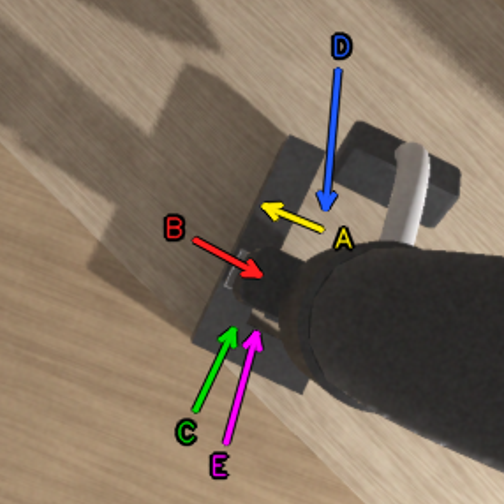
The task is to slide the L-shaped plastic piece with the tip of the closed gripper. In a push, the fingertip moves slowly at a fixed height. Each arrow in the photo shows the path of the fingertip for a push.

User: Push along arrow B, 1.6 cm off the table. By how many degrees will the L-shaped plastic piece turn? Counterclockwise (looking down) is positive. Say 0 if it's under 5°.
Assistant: 0
